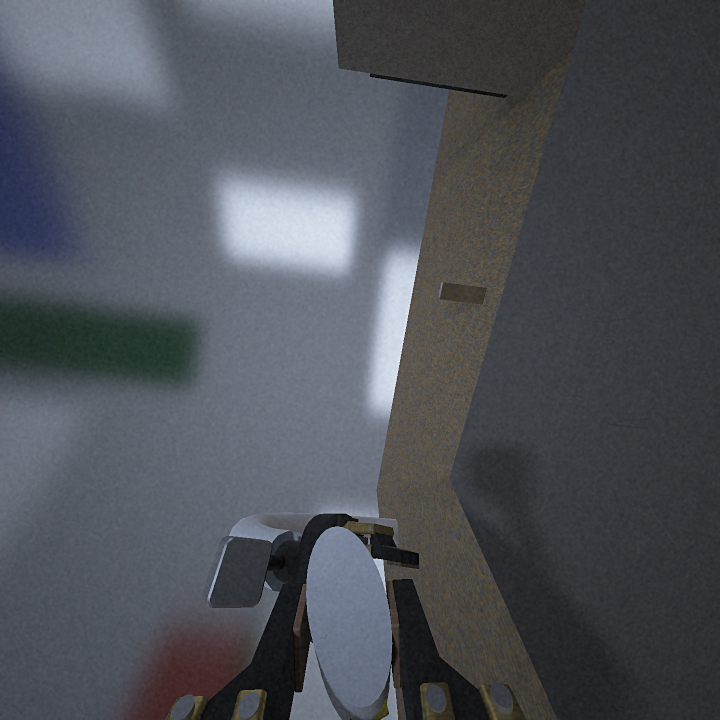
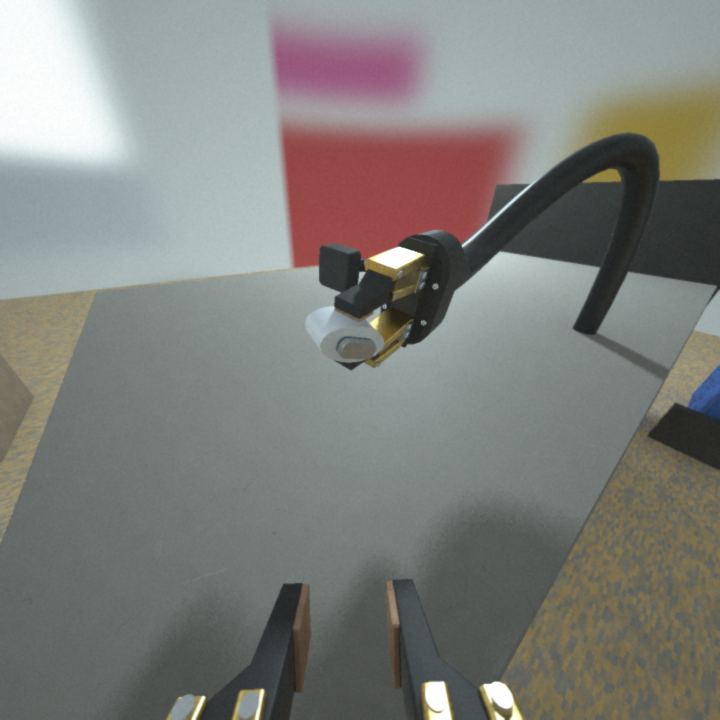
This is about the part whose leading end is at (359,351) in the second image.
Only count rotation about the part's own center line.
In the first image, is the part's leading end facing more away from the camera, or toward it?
away
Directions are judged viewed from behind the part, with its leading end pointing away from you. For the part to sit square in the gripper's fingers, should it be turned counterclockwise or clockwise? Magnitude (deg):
clockwise, 16°
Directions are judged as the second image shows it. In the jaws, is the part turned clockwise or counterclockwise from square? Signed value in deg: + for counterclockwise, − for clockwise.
-16
